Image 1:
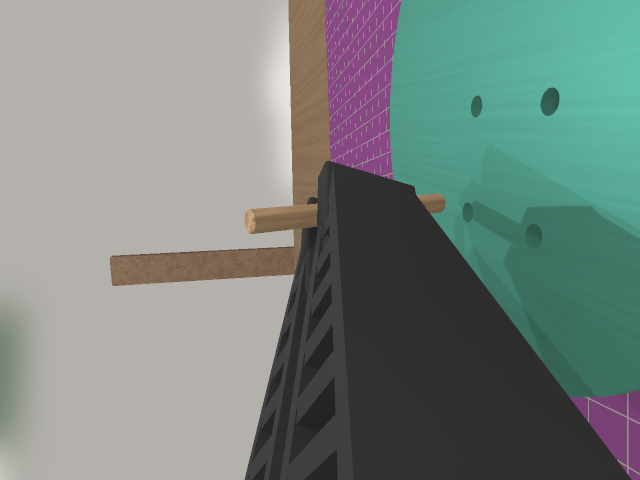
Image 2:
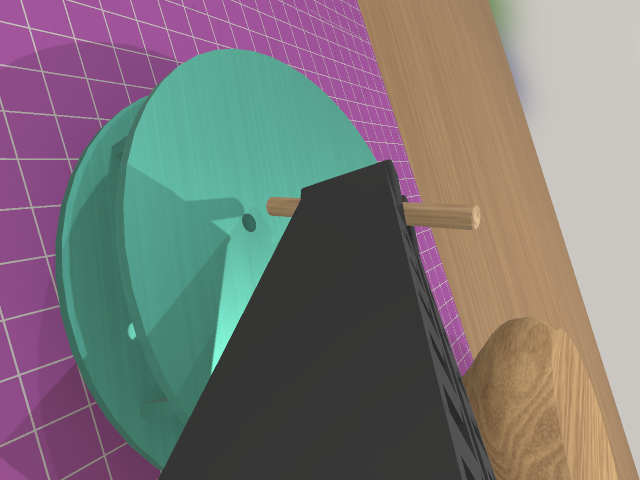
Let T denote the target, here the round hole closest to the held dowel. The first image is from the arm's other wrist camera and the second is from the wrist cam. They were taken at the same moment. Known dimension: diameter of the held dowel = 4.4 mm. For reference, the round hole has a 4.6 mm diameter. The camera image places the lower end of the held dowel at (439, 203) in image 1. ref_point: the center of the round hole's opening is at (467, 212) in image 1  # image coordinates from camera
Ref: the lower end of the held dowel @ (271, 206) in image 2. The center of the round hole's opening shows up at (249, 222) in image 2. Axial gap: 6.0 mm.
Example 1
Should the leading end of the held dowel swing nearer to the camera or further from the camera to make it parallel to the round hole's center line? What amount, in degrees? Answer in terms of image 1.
20 degrees nearer
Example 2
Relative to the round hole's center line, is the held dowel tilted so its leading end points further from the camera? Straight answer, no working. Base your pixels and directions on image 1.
Yes
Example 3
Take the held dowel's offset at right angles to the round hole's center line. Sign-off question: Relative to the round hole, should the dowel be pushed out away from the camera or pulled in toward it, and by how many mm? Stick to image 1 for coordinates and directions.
In toward the camera, 1.9 mm
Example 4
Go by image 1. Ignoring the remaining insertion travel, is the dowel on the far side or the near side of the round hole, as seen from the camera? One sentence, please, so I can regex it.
It is on the far side.
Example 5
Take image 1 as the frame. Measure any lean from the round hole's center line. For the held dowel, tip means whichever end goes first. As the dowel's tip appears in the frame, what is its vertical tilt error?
Tip tilted up
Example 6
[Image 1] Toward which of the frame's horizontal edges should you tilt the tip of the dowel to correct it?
Toward the bottom edge
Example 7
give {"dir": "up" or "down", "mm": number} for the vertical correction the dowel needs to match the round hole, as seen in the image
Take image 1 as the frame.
{"dir": "down", "mm": 2.4}
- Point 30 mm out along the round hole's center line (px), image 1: (339, 217)
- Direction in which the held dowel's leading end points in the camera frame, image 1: [0.85, -0.11, 0.52]
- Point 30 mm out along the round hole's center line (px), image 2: (355, 178)
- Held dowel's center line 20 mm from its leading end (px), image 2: (344, 210)
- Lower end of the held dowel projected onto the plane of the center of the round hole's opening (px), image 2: (253, 214)
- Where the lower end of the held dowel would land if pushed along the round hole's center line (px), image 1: (463, 202)
